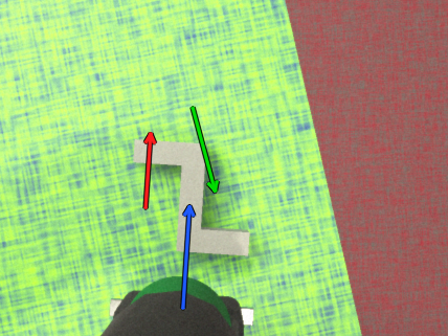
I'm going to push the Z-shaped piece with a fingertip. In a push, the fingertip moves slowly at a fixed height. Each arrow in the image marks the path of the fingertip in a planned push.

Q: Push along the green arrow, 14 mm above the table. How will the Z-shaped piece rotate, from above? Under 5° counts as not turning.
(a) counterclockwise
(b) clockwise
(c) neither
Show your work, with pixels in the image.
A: The push goes from (192, 107) to (215, 190).
In the image, it goes mostly down.
The center of mass is at (191, 196).
The push's line passes right of the center of mass.
Pushing down, right of the center of mass, turns it clockwise.
Answer: b
